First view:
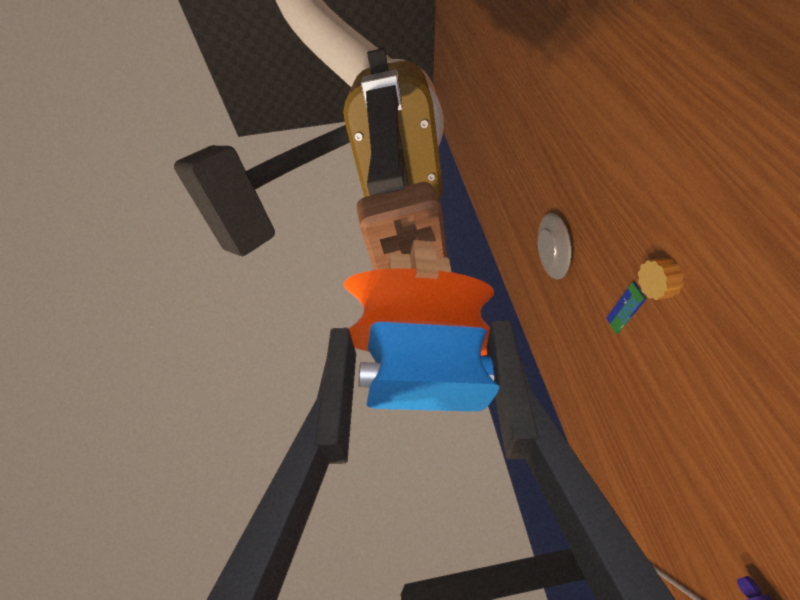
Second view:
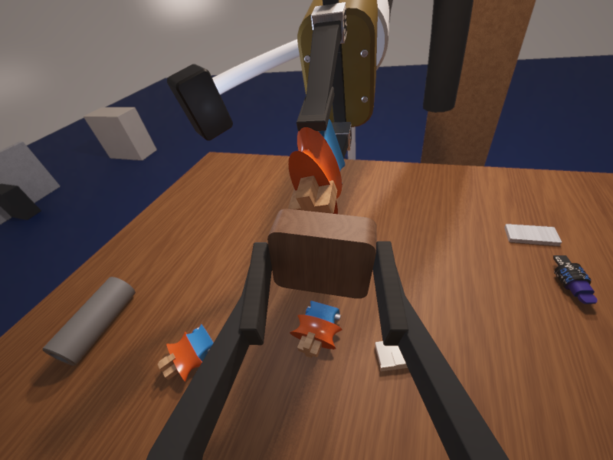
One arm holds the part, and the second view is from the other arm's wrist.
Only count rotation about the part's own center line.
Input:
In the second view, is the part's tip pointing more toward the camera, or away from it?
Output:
toward

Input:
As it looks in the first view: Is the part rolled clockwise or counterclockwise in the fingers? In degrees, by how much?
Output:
clockwise, 12.4 degrees

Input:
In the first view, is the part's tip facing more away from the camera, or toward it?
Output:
away

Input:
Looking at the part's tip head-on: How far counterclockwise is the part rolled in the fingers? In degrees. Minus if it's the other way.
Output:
12.4

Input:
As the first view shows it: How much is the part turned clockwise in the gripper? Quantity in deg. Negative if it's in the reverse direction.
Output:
12.4

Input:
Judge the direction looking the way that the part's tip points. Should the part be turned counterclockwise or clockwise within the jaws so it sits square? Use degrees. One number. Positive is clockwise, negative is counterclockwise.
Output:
-12.4
